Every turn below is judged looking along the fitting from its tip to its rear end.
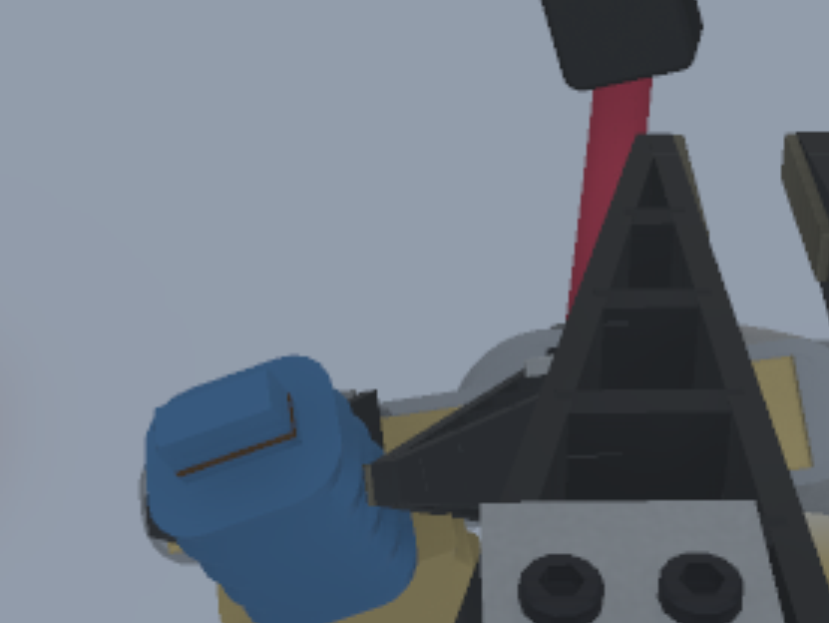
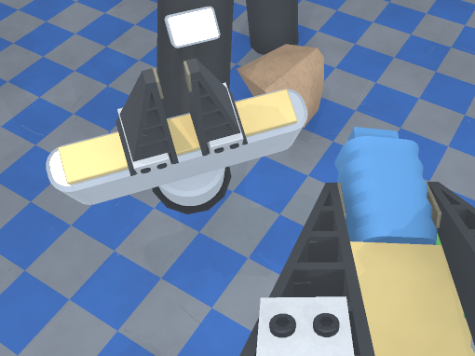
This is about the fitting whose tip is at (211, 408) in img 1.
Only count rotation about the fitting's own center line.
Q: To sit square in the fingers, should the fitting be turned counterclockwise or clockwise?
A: Clockwise

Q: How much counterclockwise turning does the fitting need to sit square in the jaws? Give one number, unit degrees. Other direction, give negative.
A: -13
